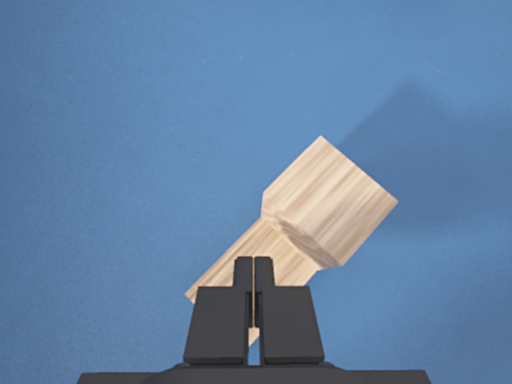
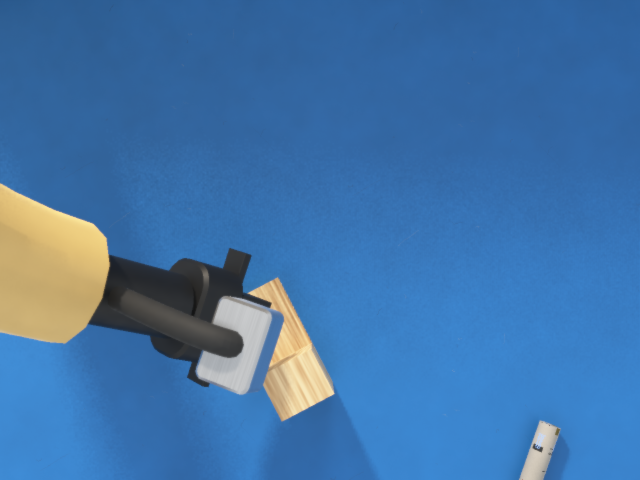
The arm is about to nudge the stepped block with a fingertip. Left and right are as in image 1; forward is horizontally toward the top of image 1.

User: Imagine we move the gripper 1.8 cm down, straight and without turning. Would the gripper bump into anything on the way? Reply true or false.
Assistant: false

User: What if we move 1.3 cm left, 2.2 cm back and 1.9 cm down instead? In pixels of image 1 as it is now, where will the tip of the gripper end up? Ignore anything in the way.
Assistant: (224, 325)

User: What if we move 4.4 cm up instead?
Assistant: (253, 270)

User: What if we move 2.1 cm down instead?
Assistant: (253, 275)

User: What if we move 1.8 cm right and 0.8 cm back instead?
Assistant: (298, 295)

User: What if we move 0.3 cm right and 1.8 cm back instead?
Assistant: (262, 320)
